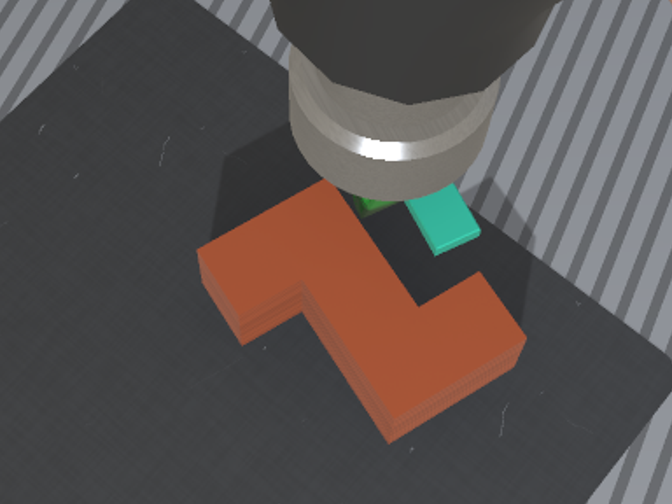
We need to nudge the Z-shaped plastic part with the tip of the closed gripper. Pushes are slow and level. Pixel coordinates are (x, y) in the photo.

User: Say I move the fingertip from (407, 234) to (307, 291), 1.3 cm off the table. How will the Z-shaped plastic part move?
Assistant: It slides, and turns counterclockwise by about 35° (seen from above).
